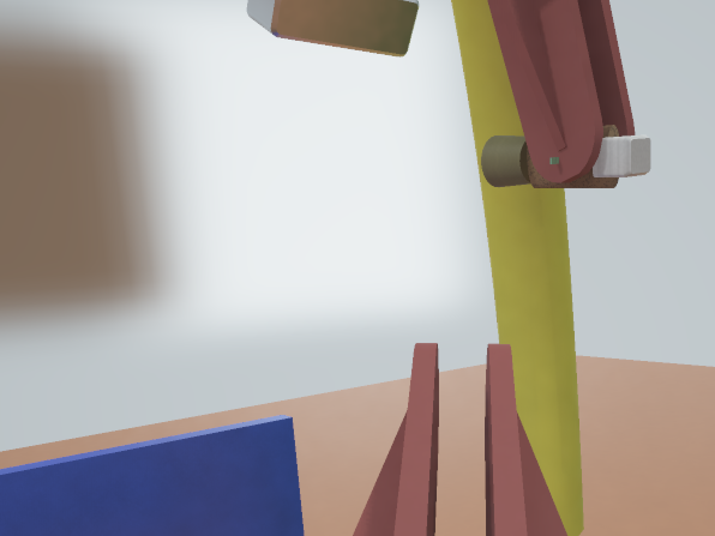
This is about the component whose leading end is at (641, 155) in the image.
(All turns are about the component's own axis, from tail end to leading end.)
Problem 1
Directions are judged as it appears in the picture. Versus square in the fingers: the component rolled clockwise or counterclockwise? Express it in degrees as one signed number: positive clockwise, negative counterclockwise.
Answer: -5

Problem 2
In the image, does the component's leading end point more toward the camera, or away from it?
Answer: toward

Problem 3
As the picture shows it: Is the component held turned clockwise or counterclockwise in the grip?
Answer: counterclockwise
